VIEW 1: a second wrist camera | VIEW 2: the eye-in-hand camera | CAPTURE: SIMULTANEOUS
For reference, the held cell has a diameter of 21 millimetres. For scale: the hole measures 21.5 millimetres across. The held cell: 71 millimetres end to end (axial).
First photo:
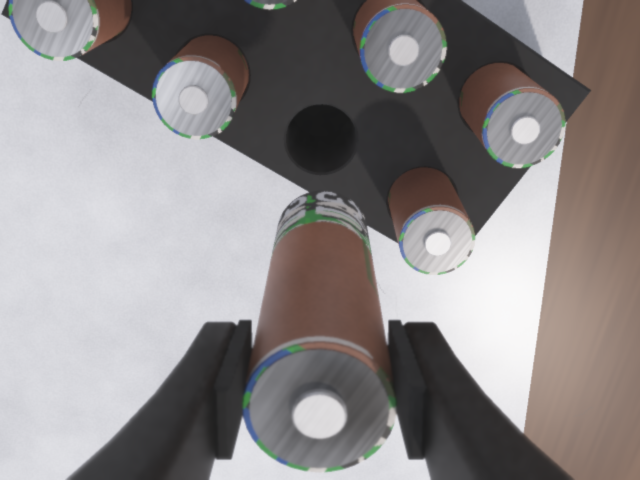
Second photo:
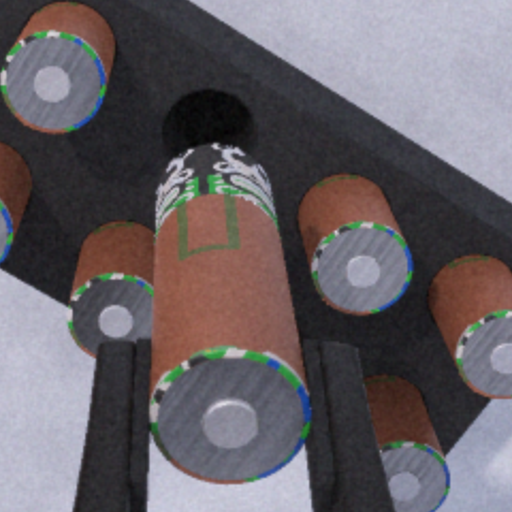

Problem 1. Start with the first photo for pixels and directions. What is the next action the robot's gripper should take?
Tilt the held cell's back end 5° farther from the camera, pivoting on its leading end. Move the held cell 5.3 mm closer to the camera. Then push it straight in.
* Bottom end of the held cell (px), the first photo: (322, 233)
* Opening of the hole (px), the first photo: (321, 139)
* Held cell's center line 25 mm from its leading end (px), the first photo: (321, 276)
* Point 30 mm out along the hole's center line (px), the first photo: (321, 173)
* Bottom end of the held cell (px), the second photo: (214, 196)
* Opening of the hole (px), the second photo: (208, 136)
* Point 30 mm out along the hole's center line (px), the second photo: (211, 178)
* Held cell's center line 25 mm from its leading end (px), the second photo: (218, 259)
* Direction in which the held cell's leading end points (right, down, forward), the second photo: [0.01, -0.40, 0.92]
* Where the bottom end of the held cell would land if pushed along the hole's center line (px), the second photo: (208, 113)
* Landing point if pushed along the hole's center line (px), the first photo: (321, 156)
